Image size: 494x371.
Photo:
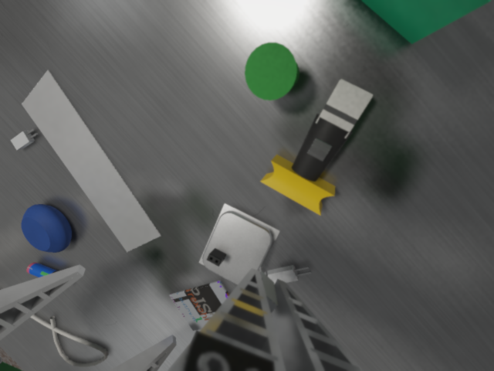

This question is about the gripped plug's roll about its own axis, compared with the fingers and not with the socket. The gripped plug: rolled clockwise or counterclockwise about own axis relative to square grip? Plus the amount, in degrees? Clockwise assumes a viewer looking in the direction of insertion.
Hard to tell from this view: somewhere between 31° clockwise and 0°. I'd look again from closer, or from another side.

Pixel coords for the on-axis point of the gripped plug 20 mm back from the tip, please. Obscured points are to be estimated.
[265, 293]

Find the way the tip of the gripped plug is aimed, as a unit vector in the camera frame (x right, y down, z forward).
[0.01, -0.16, 0.99]

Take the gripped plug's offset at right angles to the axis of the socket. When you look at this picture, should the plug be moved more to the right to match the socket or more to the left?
left

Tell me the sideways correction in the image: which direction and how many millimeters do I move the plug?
Left, 29.7 mm

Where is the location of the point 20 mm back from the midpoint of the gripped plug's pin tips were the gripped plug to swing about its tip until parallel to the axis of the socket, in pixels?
[256, 289]

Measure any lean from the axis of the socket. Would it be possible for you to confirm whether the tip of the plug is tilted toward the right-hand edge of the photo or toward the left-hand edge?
It is tilted toward the left-hand edge.

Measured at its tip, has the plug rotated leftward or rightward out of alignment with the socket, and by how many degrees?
Leftward, 11°

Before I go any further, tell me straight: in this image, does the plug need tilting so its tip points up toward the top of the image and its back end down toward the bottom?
No

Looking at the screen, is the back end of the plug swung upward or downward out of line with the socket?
downward

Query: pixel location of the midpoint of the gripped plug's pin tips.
[263, 270]

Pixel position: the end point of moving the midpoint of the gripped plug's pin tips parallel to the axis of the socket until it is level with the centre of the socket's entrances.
[266, 262]

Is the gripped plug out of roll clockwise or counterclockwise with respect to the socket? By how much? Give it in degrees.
Can't tell exactly from this view: probably between 30° clockwise and 1° counterclockwise. I'd look again from closer, or from another side.
